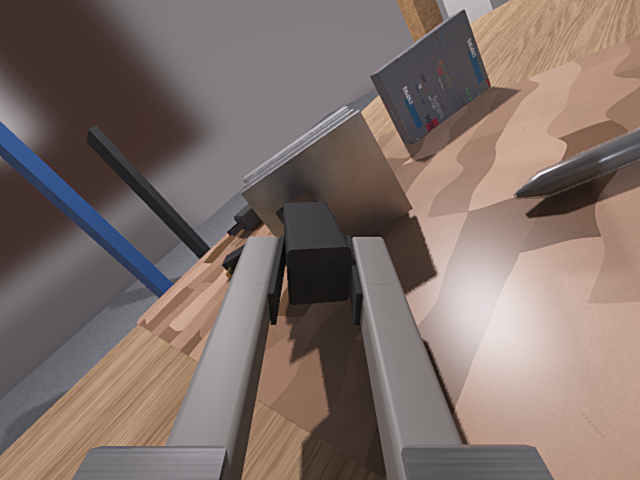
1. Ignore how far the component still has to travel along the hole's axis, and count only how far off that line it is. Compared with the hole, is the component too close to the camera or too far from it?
Too close
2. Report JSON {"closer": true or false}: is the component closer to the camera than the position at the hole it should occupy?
{"closer": true}
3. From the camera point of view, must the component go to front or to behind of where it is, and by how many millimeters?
To behind, 3.2 mm
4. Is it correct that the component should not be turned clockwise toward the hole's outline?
Yes
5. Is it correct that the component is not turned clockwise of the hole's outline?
No
